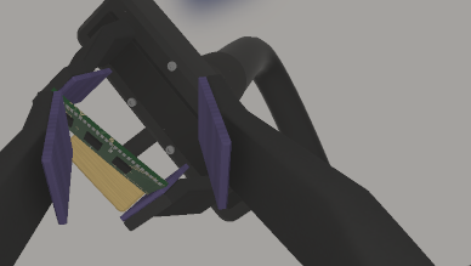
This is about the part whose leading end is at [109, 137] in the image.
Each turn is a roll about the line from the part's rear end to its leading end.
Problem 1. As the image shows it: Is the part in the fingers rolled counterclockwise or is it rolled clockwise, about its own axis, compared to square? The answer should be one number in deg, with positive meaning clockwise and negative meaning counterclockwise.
-12.7
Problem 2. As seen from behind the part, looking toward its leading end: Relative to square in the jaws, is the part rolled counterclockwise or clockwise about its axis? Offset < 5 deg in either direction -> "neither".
clockwise
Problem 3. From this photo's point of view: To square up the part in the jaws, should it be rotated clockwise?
yes
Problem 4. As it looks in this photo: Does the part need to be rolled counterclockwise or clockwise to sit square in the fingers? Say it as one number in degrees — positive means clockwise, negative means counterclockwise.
12.7
